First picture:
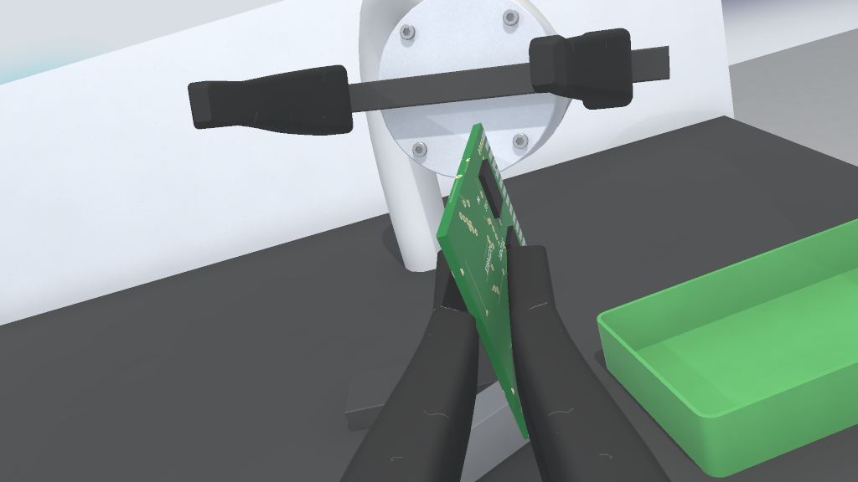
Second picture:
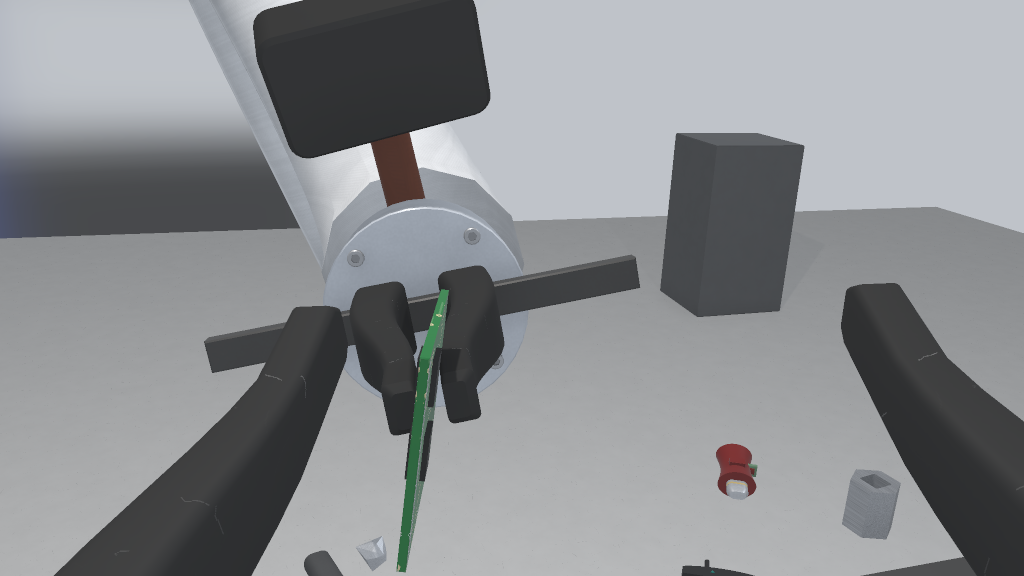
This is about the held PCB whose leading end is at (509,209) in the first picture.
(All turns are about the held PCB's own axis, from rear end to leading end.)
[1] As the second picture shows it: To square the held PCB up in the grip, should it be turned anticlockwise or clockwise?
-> anticlockwise

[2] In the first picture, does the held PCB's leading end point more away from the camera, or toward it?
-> away

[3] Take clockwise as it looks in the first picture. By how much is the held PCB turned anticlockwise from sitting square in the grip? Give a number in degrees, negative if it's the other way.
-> 17

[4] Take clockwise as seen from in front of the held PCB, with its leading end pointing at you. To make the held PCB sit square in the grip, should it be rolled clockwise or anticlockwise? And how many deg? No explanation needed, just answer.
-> 17 degrees anticlockwise

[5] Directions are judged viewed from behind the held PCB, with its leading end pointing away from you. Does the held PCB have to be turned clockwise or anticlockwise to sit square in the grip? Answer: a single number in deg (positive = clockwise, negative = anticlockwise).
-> 17
